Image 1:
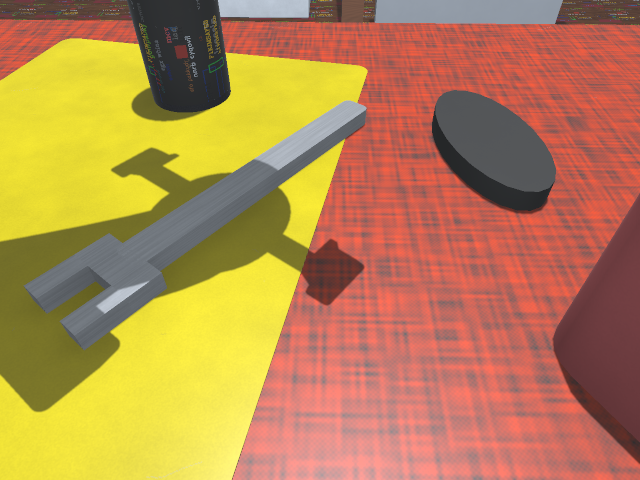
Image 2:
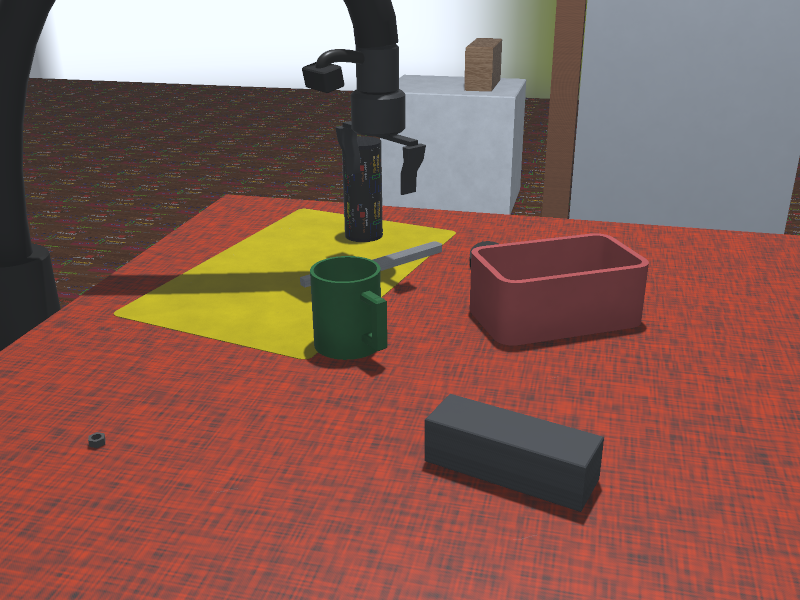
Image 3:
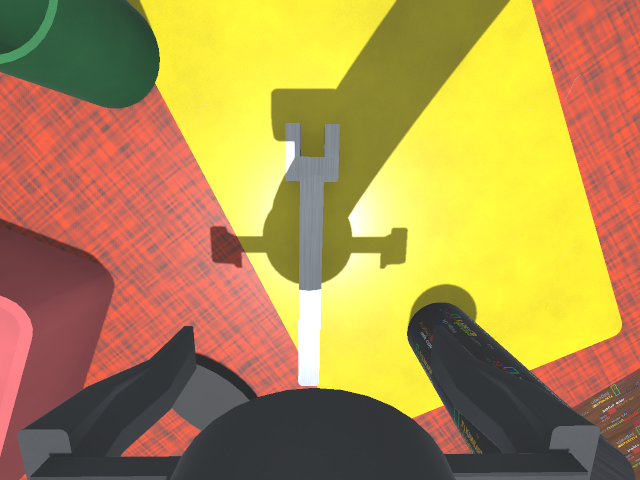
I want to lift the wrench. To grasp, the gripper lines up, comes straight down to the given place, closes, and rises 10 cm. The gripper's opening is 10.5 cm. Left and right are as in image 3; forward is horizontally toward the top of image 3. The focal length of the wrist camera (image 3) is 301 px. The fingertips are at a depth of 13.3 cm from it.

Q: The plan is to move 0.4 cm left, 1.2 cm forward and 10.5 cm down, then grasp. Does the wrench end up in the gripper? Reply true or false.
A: true

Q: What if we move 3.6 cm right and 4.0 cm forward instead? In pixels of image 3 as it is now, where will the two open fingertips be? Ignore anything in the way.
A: (274, 259) and (523, 260)

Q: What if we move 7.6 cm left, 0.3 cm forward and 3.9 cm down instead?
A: (85, 306) and (272, 306)

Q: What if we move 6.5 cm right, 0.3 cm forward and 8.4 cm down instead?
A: (332, 278) and (477, 278)
